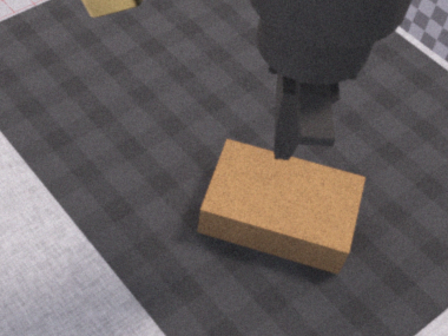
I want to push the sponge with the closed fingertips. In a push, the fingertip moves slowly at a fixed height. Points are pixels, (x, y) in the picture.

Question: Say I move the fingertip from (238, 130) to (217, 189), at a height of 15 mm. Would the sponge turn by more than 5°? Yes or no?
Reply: Yes
